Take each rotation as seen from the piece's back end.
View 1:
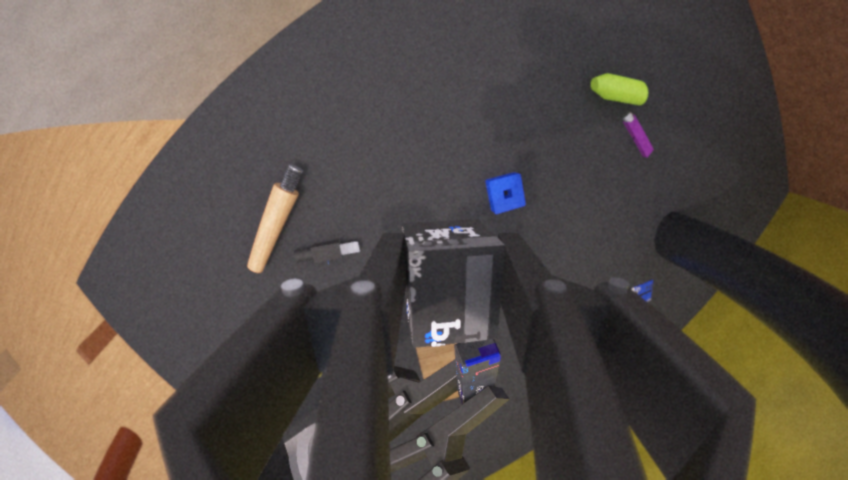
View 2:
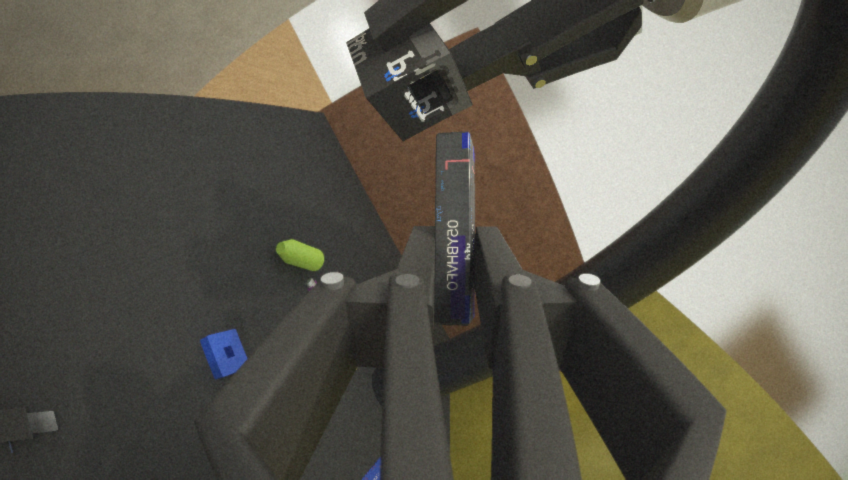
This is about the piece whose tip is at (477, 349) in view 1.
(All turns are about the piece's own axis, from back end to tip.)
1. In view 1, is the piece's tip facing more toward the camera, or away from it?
toward
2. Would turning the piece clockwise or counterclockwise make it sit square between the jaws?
clockwise
